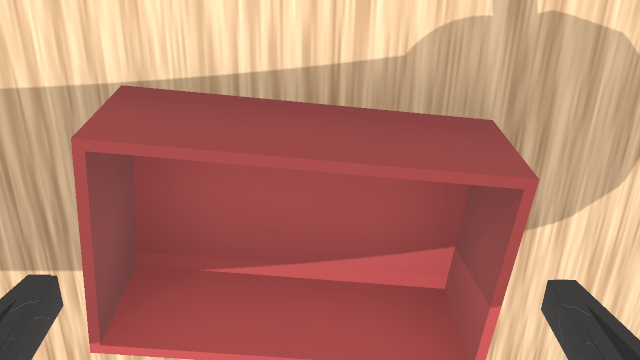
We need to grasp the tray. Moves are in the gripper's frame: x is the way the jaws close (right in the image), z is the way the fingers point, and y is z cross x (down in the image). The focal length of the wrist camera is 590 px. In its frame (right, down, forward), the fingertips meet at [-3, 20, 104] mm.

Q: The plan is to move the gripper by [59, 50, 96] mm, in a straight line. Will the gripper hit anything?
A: No.

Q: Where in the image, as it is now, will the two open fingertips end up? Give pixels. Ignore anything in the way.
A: [349, 241] and [583, 244]

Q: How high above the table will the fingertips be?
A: 44 mm
